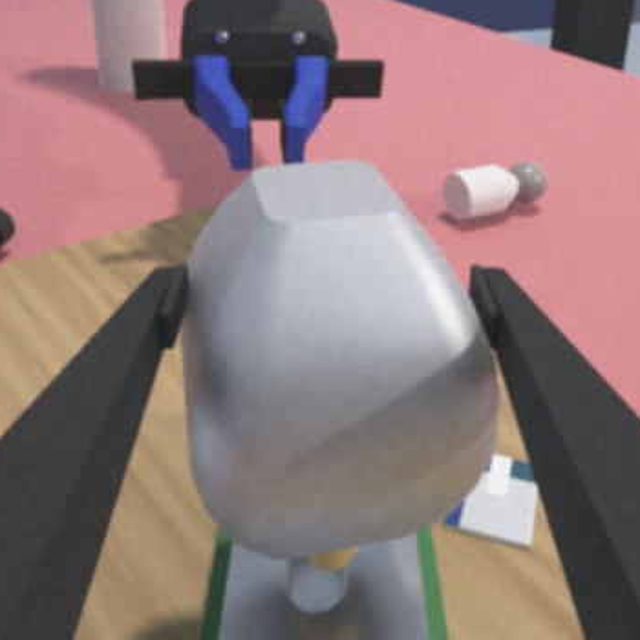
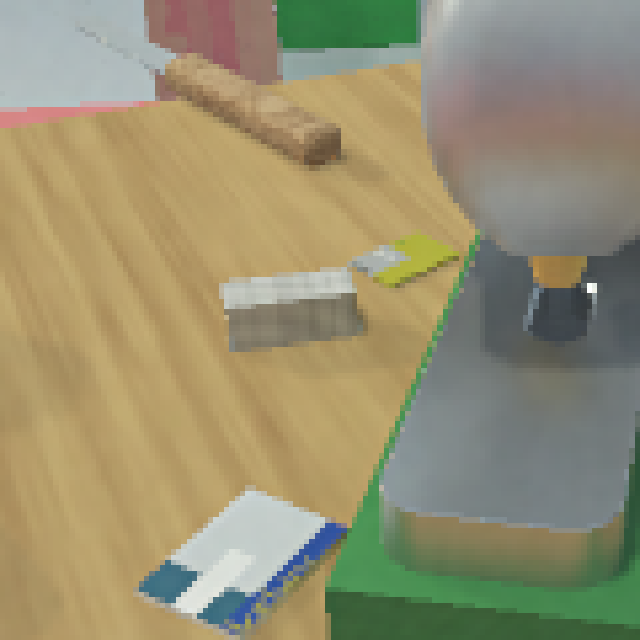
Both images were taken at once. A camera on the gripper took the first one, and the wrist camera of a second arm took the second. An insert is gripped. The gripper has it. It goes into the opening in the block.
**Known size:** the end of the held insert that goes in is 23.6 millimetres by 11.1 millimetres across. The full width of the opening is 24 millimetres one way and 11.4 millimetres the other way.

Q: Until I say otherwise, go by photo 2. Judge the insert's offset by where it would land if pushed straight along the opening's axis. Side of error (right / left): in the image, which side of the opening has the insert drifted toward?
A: Left
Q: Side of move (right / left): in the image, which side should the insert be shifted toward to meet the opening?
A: Right
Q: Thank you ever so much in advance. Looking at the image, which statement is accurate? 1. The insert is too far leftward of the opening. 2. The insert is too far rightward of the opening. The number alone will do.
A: 1
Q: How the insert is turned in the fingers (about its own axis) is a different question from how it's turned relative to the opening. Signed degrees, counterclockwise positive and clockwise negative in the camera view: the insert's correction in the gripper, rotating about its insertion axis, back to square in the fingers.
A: -12.5°
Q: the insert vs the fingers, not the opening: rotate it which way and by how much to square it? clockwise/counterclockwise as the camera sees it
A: clockwise, 12.5°
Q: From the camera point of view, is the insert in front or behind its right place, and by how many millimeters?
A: Behind, 1.6 mm
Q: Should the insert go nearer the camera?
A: Yes
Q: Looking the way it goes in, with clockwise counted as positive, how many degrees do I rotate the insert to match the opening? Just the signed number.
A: +12.5
